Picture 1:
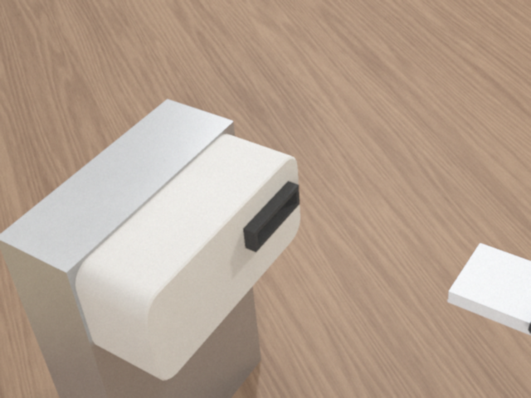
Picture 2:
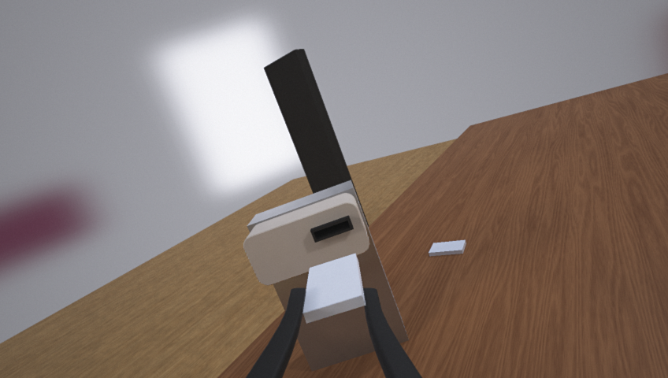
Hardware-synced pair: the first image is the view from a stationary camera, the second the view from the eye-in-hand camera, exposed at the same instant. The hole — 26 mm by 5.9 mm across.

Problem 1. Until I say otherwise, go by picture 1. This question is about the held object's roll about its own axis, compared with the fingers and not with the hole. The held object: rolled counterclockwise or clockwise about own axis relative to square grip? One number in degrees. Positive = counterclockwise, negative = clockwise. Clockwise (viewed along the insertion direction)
19
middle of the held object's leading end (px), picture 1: (463, 271)
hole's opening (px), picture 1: (277, 217)
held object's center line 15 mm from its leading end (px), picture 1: (509, 289)
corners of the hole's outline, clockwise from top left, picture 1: (296, 191), (297, 203), (258, 245), (257, 233)
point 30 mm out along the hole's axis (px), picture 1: (351, 246)
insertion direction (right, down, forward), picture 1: [-0.83, -0.32, 0.45]
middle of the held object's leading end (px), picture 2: (334, 264)
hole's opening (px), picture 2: (331, 230)
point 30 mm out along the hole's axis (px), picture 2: (331, 245)
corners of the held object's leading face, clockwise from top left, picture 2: (309, 267), (355, 253), (358, 261), (312, 276)
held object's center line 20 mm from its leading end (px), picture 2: (334, 283)
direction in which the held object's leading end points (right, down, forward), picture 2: [0.00, -0.22, 0.98]
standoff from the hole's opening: 69 mm
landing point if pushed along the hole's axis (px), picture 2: (334, 222)
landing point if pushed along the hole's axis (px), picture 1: (282, 203)
